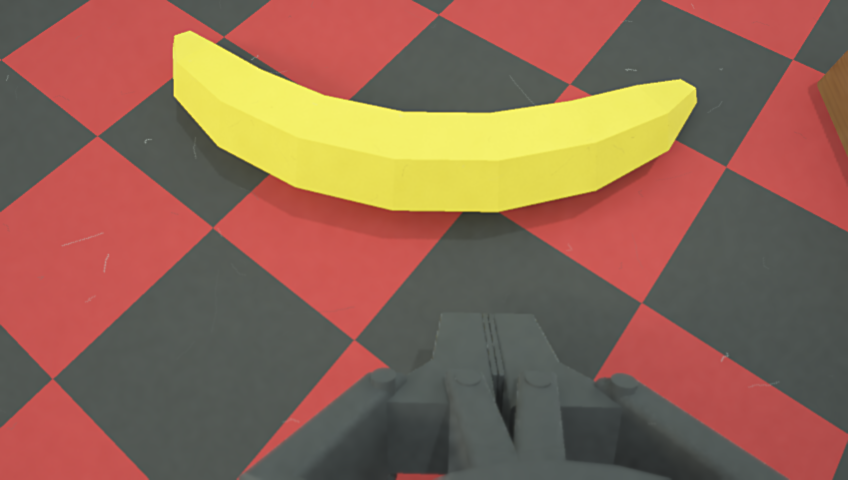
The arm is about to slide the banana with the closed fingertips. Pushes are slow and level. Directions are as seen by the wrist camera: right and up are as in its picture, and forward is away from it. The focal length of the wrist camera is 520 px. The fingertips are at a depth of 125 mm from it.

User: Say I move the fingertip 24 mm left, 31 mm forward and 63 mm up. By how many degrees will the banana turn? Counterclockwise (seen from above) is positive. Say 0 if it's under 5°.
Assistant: 0
